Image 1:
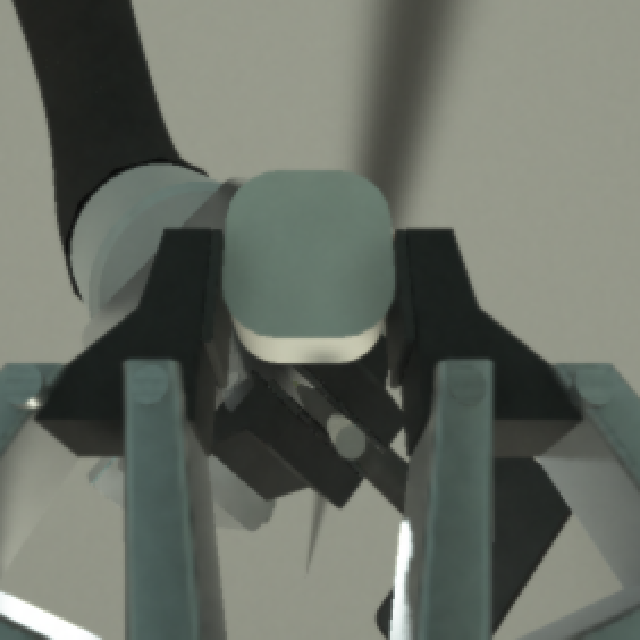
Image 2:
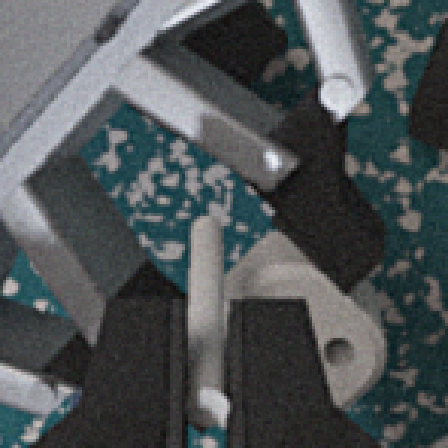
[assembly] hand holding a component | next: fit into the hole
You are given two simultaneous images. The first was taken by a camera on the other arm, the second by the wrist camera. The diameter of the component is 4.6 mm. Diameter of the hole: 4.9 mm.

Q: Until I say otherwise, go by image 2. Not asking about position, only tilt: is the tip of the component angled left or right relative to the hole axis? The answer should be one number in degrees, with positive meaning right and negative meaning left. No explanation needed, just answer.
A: -8
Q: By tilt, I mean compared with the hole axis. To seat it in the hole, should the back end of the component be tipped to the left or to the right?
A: left
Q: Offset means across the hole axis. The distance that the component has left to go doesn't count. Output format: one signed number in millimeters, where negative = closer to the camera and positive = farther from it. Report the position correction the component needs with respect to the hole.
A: 17.2
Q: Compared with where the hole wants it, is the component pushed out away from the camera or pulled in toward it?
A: Pulled in
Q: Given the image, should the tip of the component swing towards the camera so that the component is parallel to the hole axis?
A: no
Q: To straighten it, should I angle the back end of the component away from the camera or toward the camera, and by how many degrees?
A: Toward the camera, 6 degrees
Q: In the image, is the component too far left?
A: Yes
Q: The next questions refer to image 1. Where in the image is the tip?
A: (350, 442)
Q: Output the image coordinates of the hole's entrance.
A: (340, 259)
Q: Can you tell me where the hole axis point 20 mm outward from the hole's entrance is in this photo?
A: (336, 294)
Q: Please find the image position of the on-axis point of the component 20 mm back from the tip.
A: (343, 433)
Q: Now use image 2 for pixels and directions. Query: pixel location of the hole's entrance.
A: (339, 352)
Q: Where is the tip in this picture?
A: (207, 230)
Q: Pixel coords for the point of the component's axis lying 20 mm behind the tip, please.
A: (206, 300)
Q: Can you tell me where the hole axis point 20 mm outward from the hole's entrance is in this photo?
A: (341, 422)
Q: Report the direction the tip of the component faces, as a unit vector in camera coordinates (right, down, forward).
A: [-0.01, -0.32, 0.95]
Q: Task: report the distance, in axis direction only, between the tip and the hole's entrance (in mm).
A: 2.7
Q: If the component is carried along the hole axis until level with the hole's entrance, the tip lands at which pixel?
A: (209, 224)
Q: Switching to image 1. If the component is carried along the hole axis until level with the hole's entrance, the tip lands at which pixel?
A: (351, 440)
